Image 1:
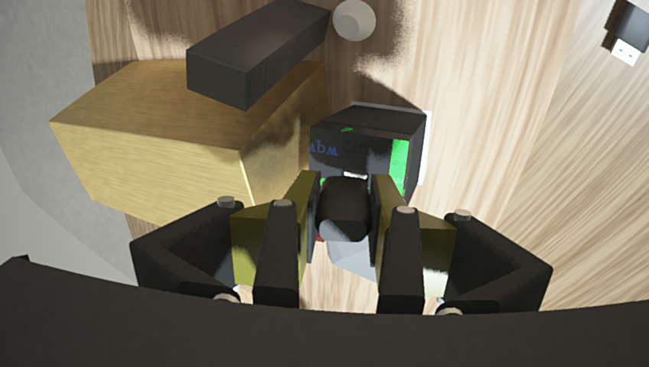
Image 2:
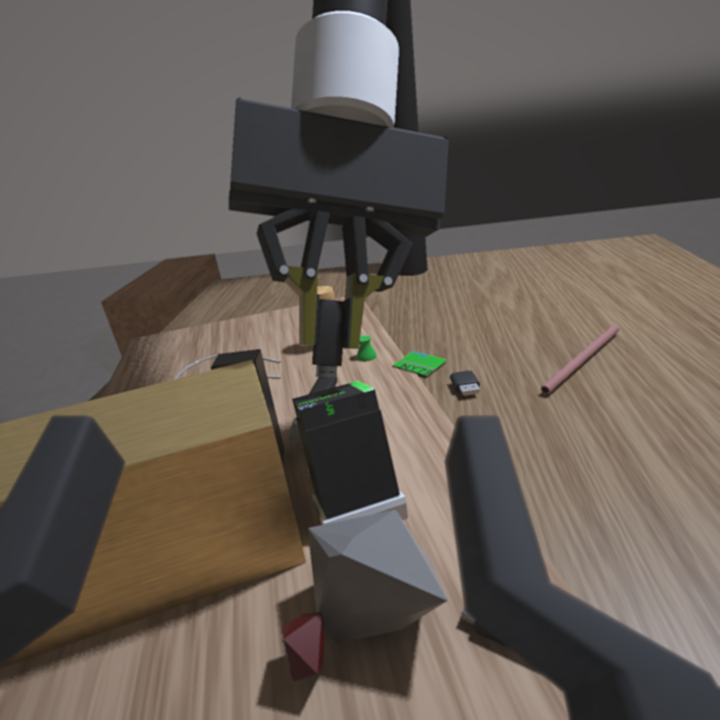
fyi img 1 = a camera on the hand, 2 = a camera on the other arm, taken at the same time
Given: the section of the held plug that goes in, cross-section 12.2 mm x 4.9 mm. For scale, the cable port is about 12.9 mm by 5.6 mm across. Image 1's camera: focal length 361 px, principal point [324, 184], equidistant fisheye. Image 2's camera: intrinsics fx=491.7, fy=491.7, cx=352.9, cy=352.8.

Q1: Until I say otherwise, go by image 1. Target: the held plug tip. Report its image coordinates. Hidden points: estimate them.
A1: [345, 181]
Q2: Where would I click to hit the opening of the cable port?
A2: [354, 175]
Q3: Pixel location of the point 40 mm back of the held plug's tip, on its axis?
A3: [343, 222]
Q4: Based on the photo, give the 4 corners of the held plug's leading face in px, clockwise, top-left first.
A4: [331, 175], [360, 176], [360, 188], [330, 186]
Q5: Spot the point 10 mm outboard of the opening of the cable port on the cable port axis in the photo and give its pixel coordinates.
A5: [346, 183]
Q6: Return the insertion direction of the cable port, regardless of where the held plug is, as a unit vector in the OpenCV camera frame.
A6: [0.38, -0.34, 0.86]
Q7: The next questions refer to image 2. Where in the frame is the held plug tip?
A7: [326, 377]
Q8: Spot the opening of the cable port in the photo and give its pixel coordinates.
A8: [331, 393]
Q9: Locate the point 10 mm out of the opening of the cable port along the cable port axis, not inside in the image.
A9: [327, 377]
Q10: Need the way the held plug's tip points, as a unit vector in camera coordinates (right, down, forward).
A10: [-0.06, 1.00, -0.02]
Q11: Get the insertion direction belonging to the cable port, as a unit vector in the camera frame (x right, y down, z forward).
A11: [0.22, 0.97, 0.11]
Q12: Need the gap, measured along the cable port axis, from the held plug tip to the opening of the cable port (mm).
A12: 10.1 mm
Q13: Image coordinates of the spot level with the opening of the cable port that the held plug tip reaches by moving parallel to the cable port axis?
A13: [330, 393]
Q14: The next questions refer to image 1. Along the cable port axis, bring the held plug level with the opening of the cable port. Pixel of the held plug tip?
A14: [353, 173]
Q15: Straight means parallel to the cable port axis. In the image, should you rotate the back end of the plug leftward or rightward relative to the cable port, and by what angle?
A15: Leftward, 18.1°
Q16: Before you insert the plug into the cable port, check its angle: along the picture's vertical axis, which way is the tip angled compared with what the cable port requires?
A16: Down
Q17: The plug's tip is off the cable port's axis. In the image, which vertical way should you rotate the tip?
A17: Up
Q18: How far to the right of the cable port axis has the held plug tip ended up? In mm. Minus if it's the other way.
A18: -0.5
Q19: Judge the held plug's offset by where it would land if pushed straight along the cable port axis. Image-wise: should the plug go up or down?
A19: Down
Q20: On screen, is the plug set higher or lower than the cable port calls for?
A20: higher
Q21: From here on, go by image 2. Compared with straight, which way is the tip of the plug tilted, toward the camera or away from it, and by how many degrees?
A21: Toward the camera, 6.7°
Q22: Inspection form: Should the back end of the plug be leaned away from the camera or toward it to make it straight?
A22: The back end should be leaned 6.7° toward the camera.
